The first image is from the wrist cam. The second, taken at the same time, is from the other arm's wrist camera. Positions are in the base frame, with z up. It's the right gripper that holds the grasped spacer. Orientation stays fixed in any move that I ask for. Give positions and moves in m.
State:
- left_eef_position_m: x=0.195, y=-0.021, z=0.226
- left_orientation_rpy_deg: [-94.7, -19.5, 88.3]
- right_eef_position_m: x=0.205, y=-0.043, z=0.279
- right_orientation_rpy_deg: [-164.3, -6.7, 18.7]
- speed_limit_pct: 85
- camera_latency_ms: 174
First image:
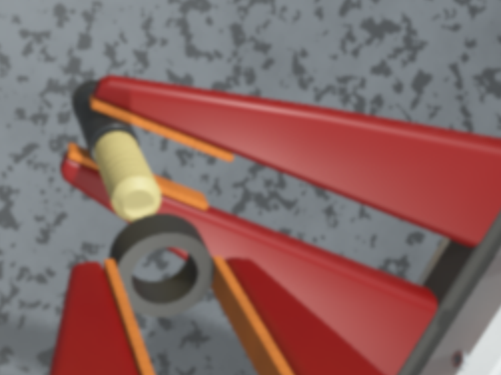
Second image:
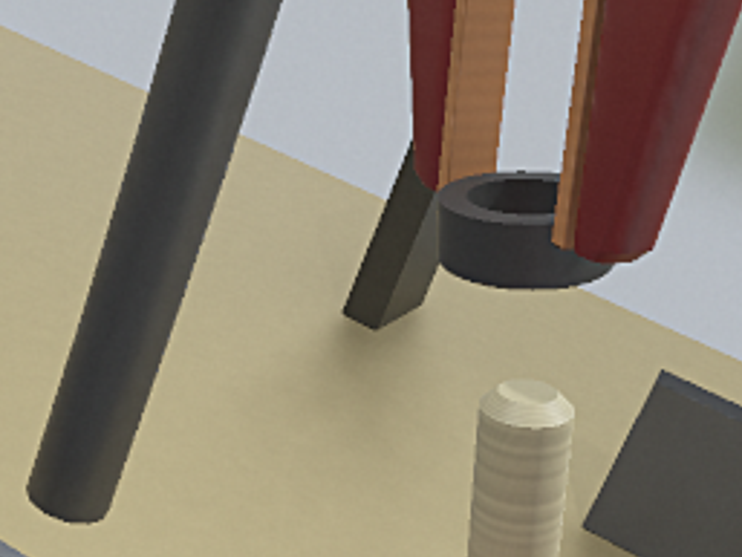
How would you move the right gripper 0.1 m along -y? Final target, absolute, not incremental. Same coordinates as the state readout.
x=0.205, y=-0.143, z=0.279
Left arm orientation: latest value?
[-94.7, -19.5, 88.3]
